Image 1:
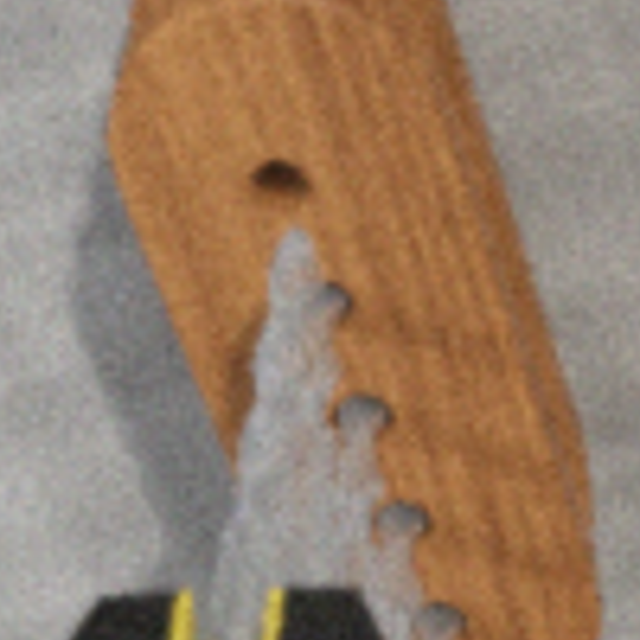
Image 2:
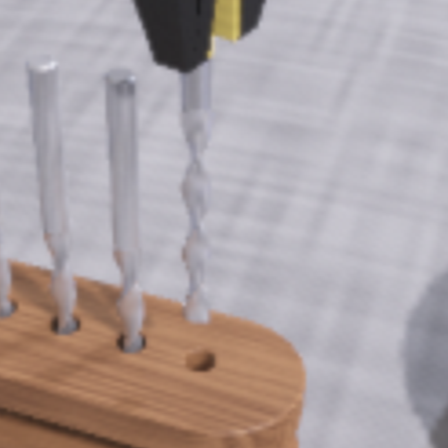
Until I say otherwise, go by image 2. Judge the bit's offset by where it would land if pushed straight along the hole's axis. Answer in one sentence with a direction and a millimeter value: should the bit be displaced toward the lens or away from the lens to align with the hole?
It should be displaced 2 mm away from the lens.
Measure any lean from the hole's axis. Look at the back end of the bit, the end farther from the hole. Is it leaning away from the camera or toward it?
Away
